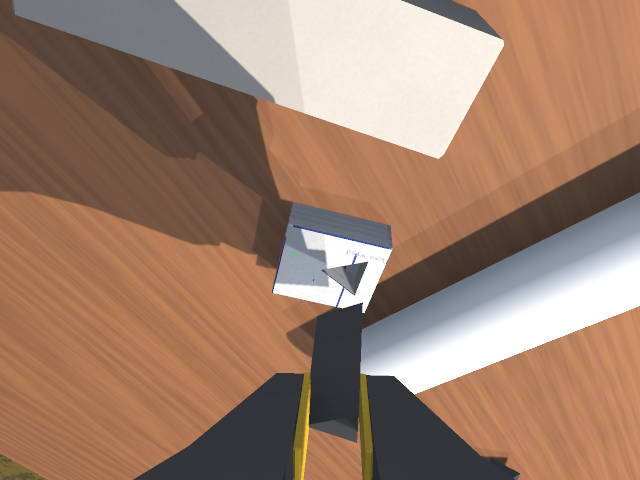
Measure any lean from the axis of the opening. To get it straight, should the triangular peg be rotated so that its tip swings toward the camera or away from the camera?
Away from the camera

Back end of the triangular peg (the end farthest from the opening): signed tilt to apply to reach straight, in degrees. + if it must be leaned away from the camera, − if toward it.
-7°

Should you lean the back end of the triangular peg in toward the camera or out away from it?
toward

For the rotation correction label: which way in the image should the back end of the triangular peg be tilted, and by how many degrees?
Right, 2°

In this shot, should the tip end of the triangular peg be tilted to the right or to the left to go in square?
It should be tilted to the left.

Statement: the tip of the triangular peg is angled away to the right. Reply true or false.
true

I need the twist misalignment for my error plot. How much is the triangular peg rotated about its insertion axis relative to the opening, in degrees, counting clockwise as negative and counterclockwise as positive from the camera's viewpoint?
15°

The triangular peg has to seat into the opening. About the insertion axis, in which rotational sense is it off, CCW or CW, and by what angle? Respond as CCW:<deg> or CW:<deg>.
CCW:15

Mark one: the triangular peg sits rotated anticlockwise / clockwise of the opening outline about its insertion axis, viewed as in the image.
anticlockwise
